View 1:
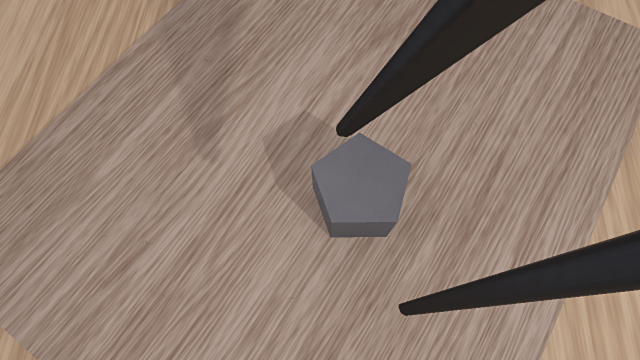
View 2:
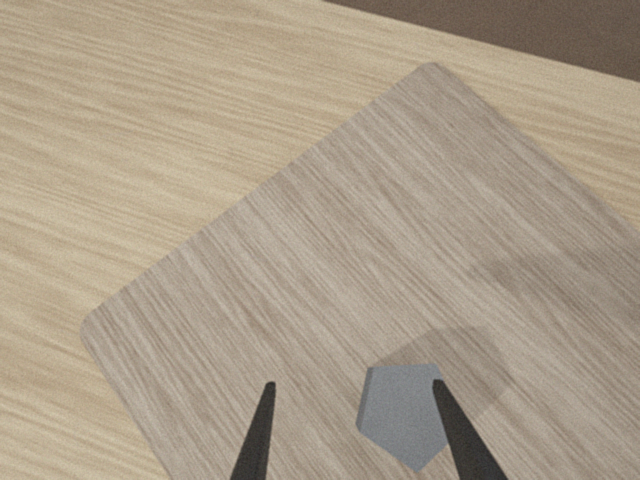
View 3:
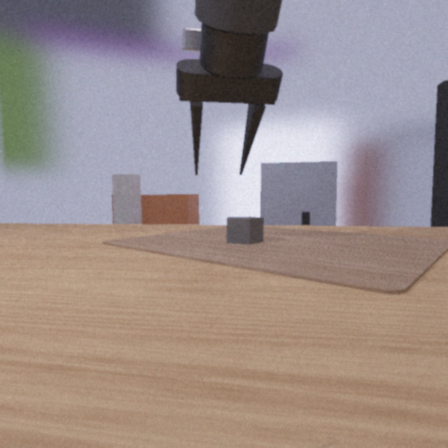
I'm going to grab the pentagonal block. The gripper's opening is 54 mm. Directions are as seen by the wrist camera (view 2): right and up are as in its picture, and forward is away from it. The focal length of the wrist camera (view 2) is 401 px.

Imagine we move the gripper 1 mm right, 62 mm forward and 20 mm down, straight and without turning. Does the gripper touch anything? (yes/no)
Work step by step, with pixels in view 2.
Path of the gripper's tip: (354, 385) to (345, 381)
Height above the table: 86 mm to 21 mm
After 53 mm, a finger hits the pentagonal block at (407, 385).
Answer: yes

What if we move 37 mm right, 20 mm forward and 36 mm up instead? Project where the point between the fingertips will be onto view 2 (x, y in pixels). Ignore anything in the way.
(442, 275)

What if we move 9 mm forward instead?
(352, 377)
